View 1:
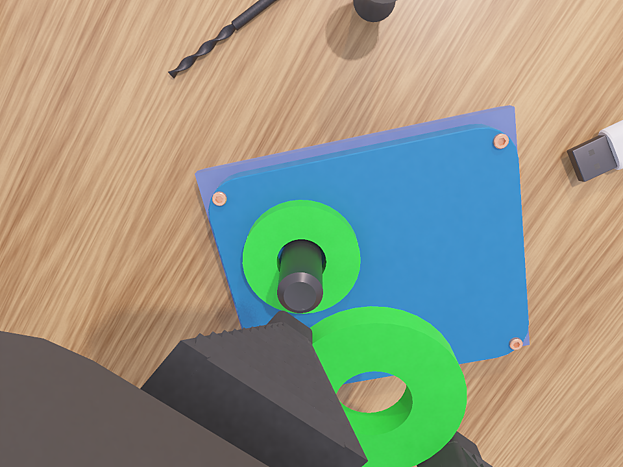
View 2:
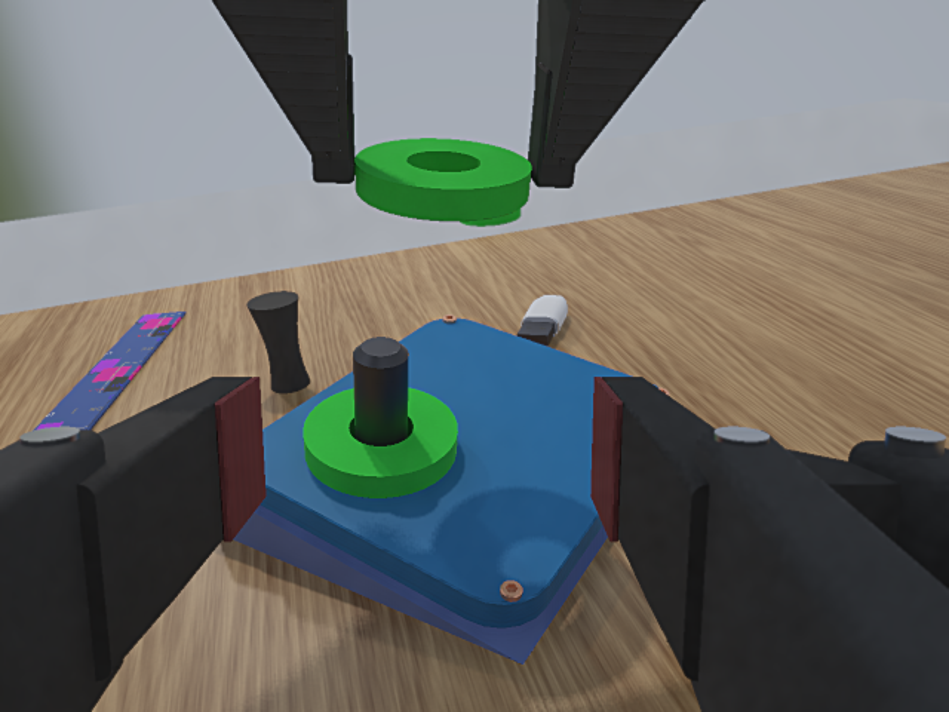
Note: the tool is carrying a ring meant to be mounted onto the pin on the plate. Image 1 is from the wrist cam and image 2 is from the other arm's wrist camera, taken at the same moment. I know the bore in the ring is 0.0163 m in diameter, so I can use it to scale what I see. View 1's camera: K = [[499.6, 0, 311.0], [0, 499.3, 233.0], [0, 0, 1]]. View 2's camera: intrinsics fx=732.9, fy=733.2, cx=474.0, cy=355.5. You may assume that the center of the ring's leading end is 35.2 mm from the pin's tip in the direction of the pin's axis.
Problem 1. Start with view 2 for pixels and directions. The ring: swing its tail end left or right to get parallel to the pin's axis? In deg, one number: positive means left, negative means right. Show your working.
Leading end at (442, 191)
10 mm back along its center line: (444, 146)
If it were straight, that would be at (444, 146)
The difference has a component of 0.1 px left
At about 4.6 px/mm, that's 0.1 / 4.6 = 0.0 mm
Its tail end leans asin(0.0 / 10) = 0° that way
So: 0
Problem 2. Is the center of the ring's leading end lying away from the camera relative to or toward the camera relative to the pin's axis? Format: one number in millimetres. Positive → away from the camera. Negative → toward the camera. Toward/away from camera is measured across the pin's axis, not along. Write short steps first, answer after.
View 2: leading end at (442, 191), pin at (380, 346)
View 1: leading end at (369, 383), pin at (299, 296)
Let g be the gap along the axis, d the offset away from view 2's camera, and s the offset to the right in view 2
s ≈ 13.6 mm
In view 2 it looks 34.7 mm out along the axis: 0.86 g + 0.5 d - 0.02 s = 34.7
In view 1 it looks 18.2 mm out along the axis: 0.48 g - 0.68 d + 0.56 s = 18.2
Solving: g = 35.2 mm, d = 9.3 mm
So: +9.3
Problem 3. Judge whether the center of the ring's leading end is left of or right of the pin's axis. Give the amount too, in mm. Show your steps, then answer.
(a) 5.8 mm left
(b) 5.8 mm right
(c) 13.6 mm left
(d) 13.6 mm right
Leading end at (442, 191), pin at (380, 346)
Gap along the axis ≈ 35.2 mm
Pushed straight on, it lands at (437, 329)
Its miss has a component of 56.2 px right
Scale that way ≈ 4.14 px/mm
Offset = 56.2 / 4.14 = 13.6 mm
So: d
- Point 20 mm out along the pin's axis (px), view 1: (298, 335)
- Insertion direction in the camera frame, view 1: [0.00, -0.36, 0.93]
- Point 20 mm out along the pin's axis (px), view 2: (380, 268)
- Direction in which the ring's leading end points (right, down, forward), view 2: [-0.06, 0.86, 0.51]
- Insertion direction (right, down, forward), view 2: [-0.06, 0.86, 0.51]
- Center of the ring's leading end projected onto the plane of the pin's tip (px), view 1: (356, 304)
